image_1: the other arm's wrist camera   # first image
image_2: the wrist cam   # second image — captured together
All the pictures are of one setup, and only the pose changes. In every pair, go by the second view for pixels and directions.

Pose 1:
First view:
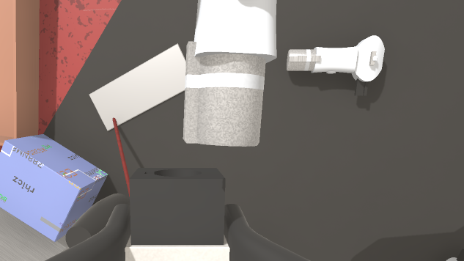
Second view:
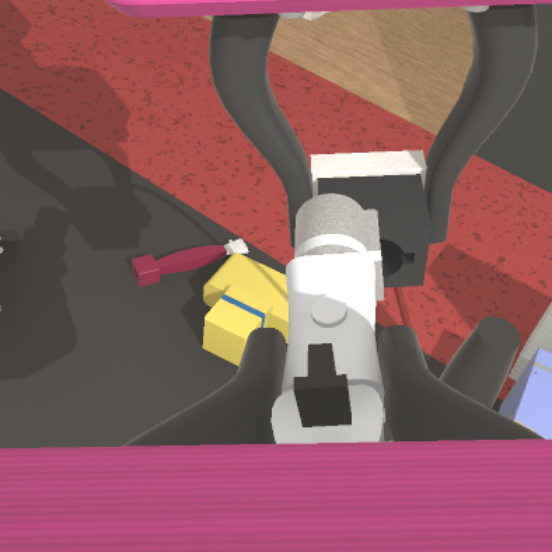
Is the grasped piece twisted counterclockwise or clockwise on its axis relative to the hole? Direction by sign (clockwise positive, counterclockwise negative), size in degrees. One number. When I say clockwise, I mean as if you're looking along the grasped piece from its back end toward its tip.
-4
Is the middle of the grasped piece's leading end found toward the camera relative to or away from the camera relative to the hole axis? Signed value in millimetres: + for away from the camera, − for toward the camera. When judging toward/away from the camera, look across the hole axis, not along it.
-26
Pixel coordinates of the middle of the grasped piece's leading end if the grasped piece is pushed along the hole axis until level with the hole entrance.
(328, 185)

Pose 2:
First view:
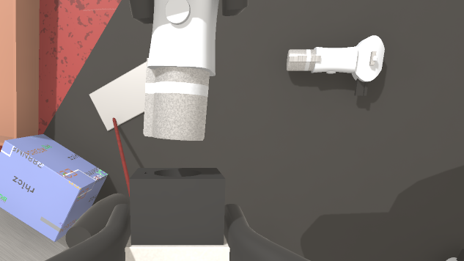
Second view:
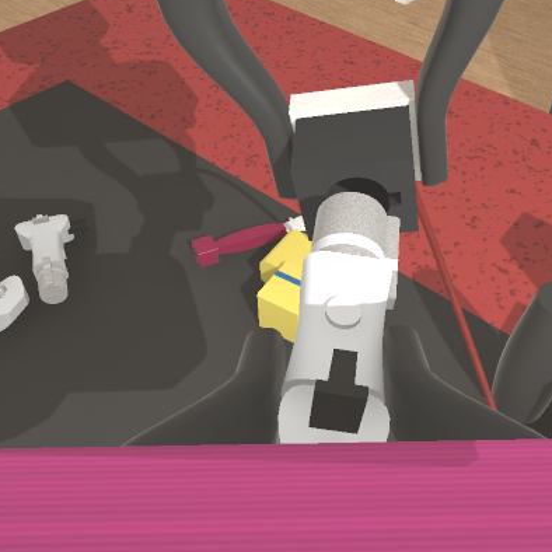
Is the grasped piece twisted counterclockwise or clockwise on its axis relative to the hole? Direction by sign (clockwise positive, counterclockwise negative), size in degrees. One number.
15
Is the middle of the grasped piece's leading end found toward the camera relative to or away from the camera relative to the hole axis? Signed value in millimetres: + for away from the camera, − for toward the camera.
-6
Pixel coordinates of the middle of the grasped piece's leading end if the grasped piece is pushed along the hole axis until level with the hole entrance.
(352, 182)

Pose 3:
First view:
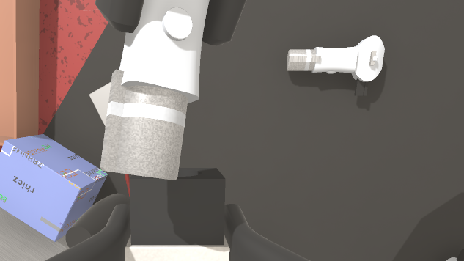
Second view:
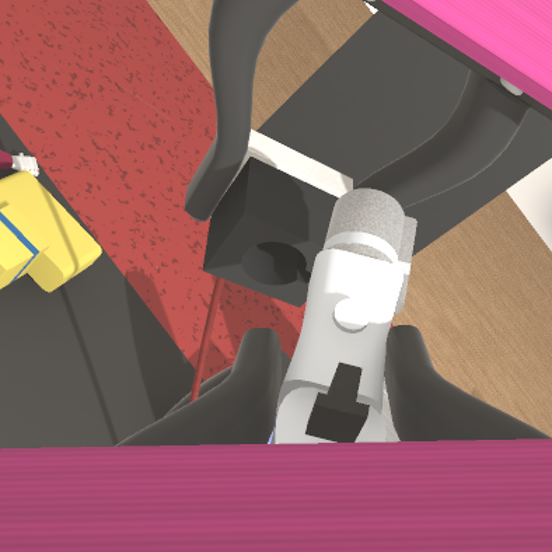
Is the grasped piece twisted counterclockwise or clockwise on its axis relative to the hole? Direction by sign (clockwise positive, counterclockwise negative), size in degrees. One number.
-22
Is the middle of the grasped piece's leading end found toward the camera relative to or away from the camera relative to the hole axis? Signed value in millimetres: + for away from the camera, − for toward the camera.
-20
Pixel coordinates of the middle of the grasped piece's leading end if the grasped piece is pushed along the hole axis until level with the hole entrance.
(368, 201)

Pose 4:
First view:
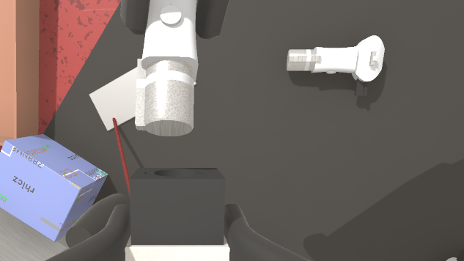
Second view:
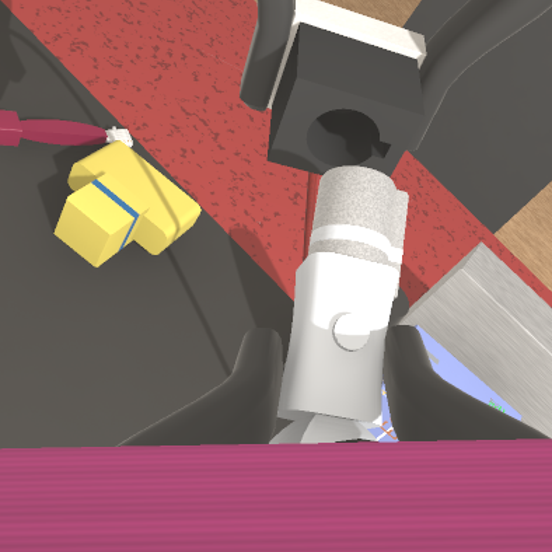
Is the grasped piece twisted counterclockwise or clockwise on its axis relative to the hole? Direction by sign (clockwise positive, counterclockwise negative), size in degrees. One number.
-1
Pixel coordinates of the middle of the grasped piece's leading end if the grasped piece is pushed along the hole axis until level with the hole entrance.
(356, 138)
